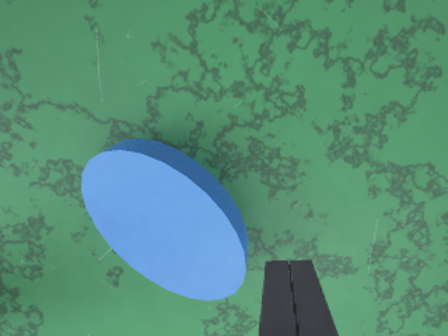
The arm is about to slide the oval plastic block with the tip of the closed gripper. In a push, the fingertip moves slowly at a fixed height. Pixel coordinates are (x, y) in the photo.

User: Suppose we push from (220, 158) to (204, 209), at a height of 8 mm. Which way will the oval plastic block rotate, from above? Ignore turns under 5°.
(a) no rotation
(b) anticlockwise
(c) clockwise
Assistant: c
